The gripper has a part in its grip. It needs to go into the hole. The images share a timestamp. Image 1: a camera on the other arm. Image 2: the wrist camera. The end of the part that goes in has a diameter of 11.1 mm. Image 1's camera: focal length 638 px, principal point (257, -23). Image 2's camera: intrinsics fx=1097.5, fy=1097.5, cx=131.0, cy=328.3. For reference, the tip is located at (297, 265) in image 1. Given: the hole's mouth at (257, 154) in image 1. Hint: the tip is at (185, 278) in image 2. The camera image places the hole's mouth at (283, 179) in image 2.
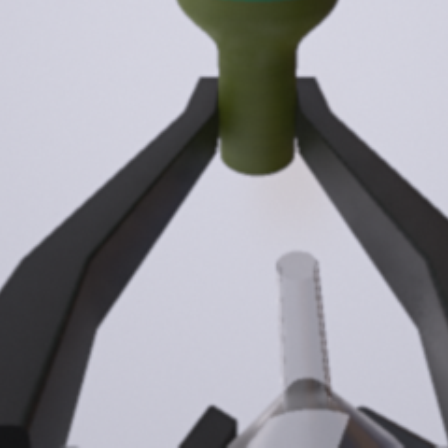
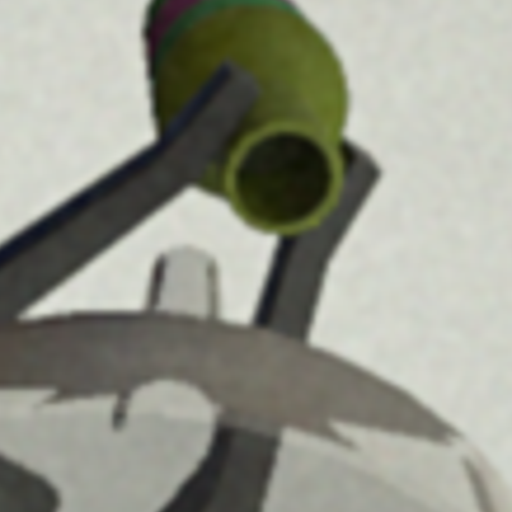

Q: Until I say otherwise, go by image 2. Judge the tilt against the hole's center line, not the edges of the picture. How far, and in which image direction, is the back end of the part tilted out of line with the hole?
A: 6.2° to the left
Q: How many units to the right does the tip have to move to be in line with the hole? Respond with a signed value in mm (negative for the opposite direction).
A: 15.8
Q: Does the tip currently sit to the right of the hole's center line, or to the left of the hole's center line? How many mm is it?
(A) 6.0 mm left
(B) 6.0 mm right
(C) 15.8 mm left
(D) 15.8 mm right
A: C
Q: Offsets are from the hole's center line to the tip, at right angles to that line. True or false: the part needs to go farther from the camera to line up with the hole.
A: False
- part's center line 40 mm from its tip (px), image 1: (308, 418)
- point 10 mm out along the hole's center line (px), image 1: (257, 192)
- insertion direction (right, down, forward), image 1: [0.00, -0.95, -0.32]
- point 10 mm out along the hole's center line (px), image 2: (294, 203)
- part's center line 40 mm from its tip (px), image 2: (165, 453)
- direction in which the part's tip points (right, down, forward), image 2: [0.09, -0.44, 0.89]
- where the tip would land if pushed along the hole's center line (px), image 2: (178, 229)
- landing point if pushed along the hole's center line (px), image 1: (298, 194)
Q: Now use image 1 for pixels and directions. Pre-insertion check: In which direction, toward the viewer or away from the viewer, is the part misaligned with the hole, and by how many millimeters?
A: Toward the viewer, 13.4 mm
